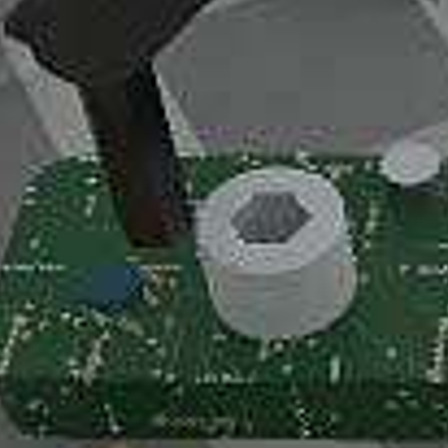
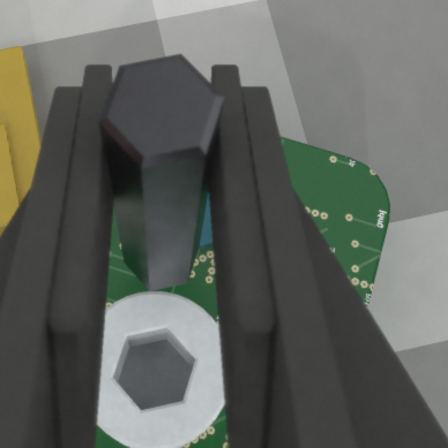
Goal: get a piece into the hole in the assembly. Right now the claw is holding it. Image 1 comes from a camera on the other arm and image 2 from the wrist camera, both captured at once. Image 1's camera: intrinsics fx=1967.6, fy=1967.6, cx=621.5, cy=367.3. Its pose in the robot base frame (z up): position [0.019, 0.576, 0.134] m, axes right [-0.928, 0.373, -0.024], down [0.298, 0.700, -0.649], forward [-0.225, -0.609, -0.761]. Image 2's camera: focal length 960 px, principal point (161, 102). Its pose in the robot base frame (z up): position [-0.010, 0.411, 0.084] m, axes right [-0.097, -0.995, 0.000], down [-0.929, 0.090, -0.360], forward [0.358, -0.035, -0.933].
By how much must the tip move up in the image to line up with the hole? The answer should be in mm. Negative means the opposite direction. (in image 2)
-12.4
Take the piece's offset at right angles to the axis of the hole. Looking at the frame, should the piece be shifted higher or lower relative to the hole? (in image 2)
Lower
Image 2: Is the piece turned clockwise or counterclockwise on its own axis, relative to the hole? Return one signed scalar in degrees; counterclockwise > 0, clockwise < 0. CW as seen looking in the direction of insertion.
0
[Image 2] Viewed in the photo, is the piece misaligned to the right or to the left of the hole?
Right
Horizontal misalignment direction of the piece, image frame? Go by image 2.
right
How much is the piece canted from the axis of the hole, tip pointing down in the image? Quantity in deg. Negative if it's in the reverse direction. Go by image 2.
0
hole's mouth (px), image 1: (269, 217)
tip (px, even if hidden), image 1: (158, 226)
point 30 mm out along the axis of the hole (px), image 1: (222, 12)
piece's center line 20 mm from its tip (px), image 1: (119, 94)
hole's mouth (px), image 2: (154, 368)
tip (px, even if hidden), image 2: (161, 255)
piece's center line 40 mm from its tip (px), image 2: (161, 145)
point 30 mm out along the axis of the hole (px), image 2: (151, 331)
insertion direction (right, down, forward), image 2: [0.00, 0.36, 0.93]
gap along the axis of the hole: 1.4 mm
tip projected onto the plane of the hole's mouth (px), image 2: (161, 258)
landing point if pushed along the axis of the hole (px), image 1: (160, 235)
